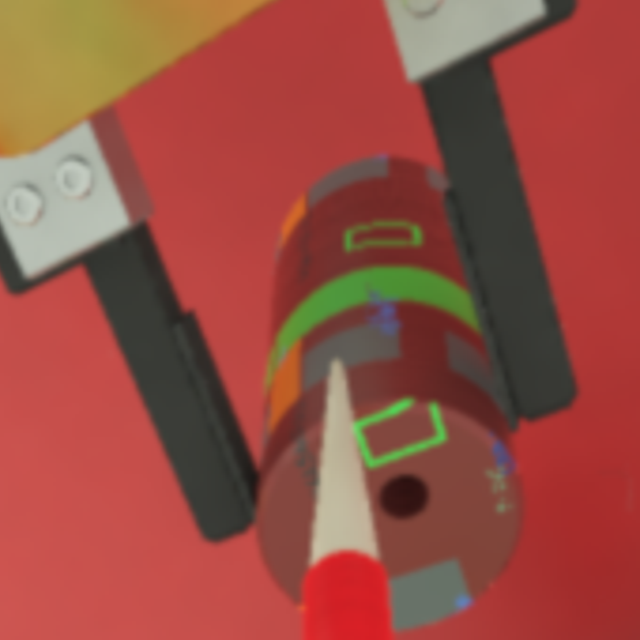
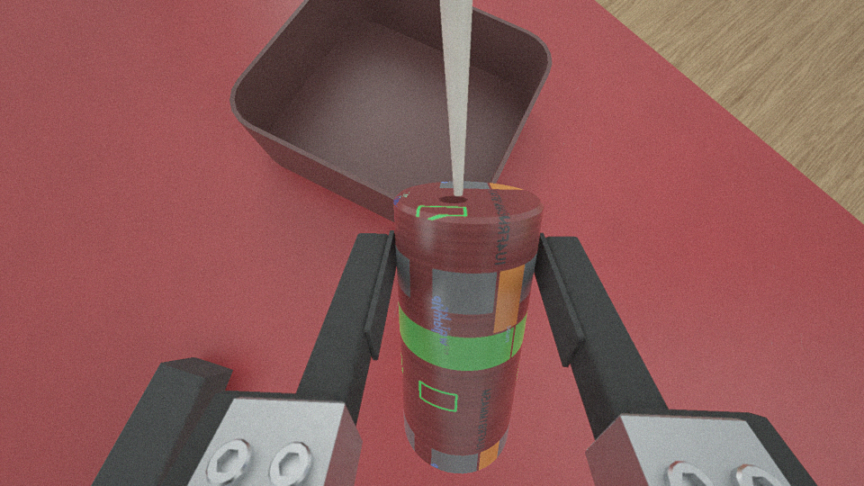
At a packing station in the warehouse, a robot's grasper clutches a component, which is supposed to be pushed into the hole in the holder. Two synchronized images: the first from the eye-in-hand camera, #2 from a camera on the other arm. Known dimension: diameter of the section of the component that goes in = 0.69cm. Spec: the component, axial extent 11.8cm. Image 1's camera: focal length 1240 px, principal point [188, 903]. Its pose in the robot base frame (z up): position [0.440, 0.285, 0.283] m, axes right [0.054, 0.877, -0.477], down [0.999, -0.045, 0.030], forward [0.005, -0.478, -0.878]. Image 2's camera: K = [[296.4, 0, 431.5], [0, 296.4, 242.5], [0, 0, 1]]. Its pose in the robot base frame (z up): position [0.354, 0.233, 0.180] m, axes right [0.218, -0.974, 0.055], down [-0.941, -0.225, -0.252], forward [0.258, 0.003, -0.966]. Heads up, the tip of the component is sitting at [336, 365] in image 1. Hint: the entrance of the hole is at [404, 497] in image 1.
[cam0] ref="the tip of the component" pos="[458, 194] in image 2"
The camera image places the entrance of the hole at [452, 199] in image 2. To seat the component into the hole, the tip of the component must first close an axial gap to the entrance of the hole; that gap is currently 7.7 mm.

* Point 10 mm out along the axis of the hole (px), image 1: [406, 538]
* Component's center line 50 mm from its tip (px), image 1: [344, 565]
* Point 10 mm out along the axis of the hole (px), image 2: [454, 158]
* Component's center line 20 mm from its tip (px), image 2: [456, 48]
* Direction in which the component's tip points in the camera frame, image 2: [0.05, 0.88, 0.48]
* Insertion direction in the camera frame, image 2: [-0.01, 0.92, 0.39]
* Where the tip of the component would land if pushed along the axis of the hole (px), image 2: [456, 238]
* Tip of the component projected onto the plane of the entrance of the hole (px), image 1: [336, 336]

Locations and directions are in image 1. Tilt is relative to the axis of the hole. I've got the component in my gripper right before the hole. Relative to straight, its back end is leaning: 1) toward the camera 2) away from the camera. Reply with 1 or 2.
1

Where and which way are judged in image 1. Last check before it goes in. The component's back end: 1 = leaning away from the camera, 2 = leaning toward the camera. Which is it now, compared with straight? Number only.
2

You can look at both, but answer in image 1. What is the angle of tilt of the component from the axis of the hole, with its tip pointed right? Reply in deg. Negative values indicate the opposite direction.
-1

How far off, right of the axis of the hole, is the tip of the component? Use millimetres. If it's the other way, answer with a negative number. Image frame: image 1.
-8.3

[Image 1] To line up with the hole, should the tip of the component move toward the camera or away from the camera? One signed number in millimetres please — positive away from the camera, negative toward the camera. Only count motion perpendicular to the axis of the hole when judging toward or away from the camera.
24.4

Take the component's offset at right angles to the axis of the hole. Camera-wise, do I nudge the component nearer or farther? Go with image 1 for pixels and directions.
farther

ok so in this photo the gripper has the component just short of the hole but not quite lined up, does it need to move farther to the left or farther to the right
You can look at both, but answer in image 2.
farther to the left
